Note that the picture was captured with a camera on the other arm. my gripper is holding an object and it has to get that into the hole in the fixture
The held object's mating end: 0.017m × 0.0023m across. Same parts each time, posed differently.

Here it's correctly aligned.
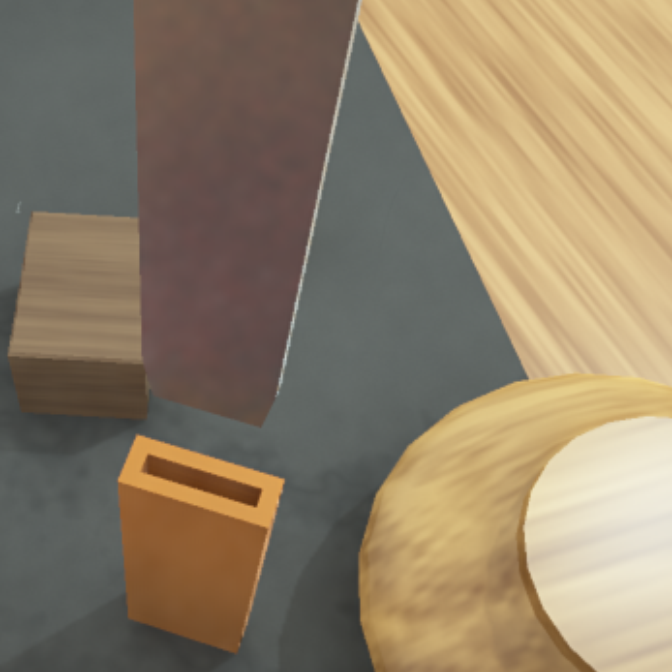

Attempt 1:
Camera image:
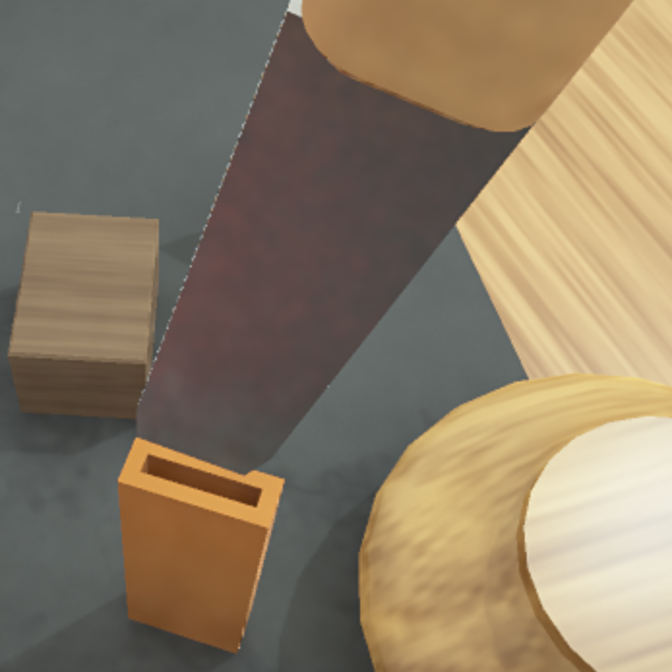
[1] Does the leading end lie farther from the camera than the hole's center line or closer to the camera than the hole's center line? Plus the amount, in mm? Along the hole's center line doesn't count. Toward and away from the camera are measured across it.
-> closer, 6.3 mm
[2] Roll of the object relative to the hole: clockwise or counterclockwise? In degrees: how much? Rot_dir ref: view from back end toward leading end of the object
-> counterclockwise, 3.3°
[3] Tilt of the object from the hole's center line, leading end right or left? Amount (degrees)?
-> left, 11.2°
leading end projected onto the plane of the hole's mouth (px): [187, 517]
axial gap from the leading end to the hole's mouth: 18.2 mm

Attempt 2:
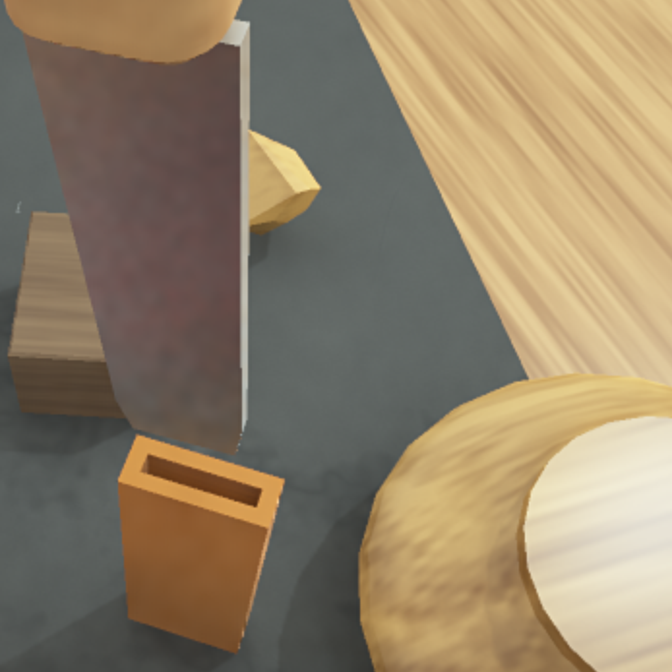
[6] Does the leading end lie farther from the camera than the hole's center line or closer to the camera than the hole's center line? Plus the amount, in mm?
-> closer, 0.3 mm
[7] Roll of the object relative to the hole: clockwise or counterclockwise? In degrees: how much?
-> 0.0°
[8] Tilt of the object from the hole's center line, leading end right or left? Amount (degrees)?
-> right, 4.7°
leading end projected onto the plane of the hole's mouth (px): [182, 480]
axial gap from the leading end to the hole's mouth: 11.9 mm

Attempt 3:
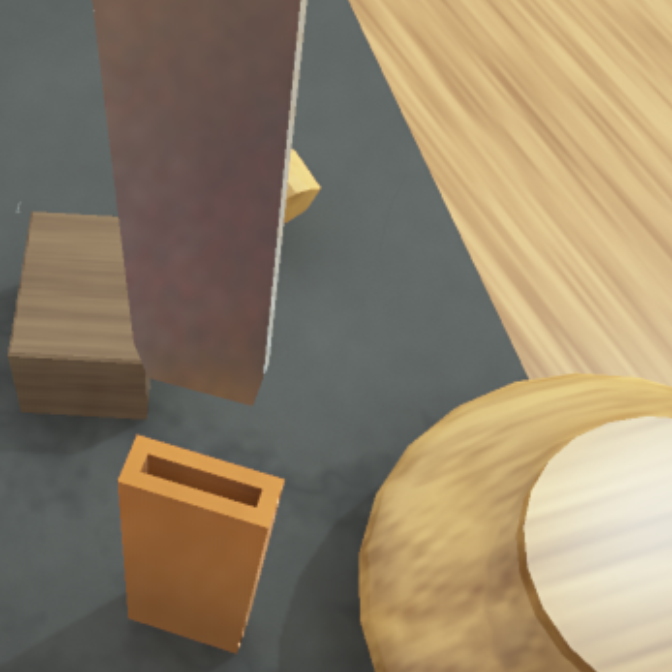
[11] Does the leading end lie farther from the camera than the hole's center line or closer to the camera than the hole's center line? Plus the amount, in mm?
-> farther, 4.2 mm
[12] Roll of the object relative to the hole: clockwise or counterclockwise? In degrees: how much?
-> 0.0°
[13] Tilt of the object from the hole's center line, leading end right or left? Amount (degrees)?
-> right, 2.8°
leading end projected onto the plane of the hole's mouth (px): [196, 455]
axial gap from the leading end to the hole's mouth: 17.4 mm

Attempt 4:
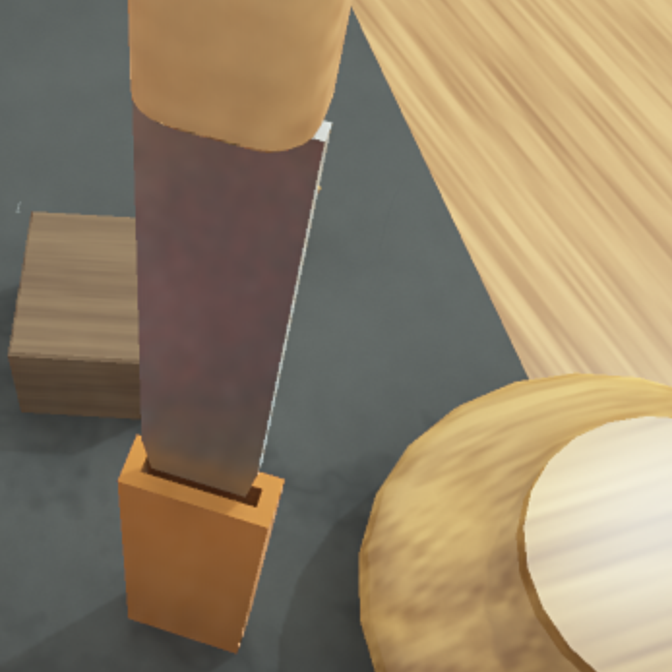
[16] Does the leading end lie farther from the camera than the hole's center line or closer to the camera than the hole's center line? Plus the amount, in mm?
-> farther, 0.1 mm
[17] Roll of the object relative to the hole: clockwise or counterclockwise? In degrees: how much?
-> 0.0°
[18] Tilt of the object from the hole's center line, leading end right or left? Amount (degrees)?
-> 0.0°
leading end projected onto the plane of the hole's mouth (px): [199, 479]
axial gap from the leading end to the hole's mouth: 0.1 mm

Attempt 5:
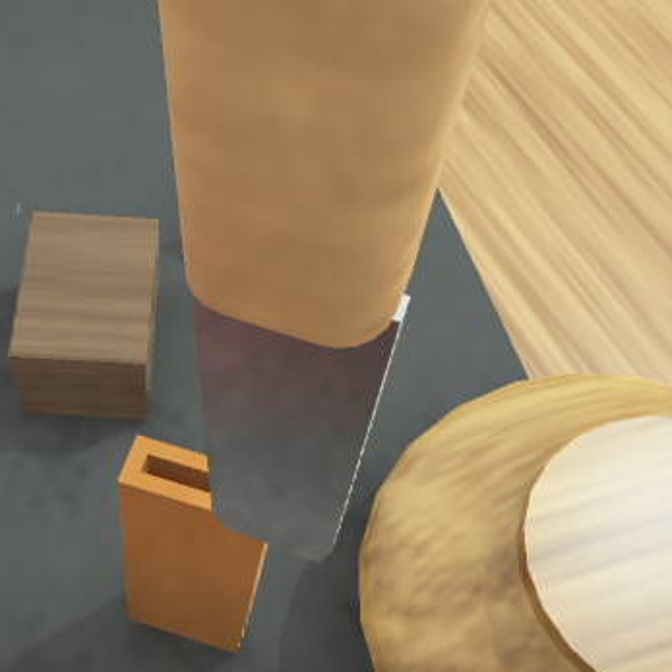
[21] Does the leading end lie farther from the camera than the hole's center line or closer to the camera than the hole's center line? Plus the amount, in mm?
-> closer, 8.6 mm
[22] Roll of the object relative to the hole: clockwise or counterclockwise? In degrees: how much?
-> clockwise, 3.6°
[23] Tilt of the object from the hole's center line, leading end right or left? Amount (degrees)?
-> right, 3.7°
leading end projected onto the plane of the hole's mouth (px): [271, 545]
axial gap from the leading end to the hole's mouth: 1.2 mm

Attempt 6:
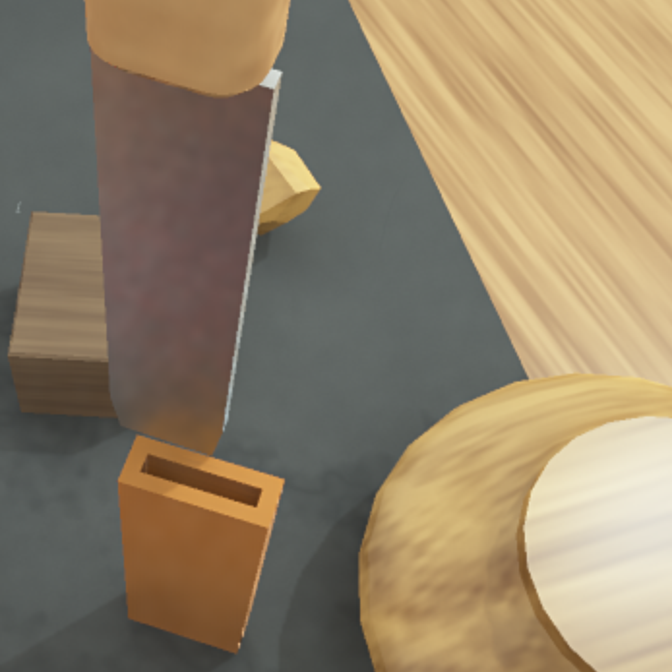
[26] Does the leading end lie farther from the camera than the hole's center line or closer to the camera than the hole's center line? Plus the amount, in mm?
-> farther, 6.9 mm
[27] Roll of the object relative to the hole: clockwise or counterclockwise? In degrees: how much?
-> clockwise, 1.3°
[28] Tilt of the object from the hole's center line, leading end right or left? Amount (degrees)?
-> left, 0.8°
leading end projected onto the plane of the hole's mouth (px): [167, 438]
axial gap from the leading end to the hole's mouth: 0.3 mm

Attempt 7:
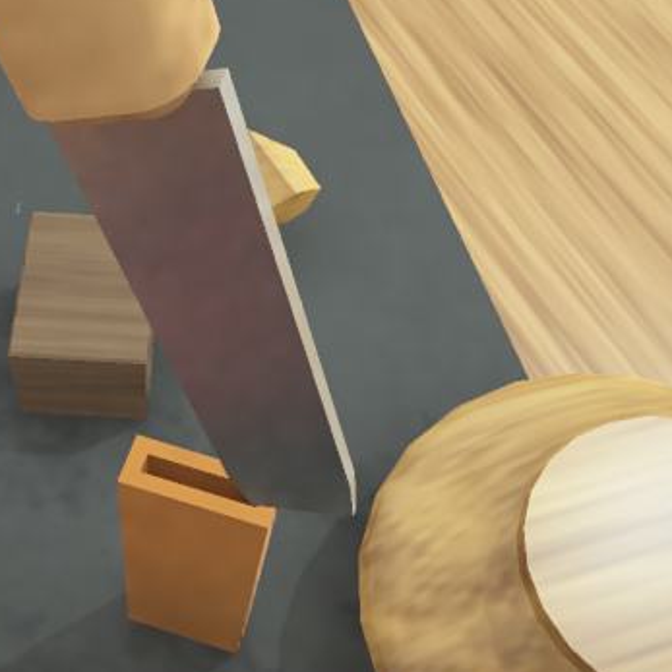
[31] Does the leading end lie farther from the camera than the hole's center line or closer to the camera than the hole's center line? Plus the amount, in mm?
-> closer, 4.9 mm
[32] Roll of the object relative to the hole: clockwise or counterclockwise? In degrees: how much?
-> counterclockwise, 0.4°
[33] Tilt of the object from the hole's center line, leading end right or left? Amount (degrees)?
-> right, 21.5°
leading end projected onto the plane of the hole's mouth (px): [296, 528]
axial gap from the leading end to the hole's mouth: 6.7 mm
